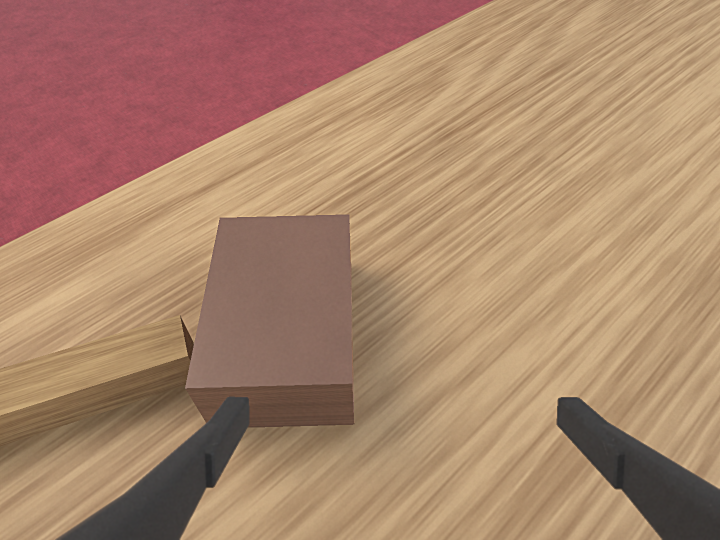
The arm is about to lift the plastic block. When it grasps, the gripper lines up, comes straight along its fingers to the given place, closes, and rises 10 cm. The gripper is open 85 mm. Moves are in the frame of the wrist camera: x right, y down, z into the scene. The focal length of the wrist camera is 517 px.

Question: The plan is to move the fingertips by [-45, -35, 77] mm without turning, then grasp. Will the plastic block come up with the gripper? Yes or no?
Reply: Yes

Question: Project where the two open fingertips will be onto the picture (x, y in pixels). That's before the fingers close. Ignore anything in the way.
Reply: [182, 279] and [381, 278]

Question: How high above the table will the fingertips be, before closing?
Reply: 37 mm

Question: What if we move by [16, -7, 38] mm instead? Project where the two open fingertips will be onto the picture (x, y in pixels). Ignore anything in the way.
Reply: [317, 361] and [560, 362]

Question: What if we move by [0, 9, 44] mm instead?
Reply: [275, 401] and [510, 401]
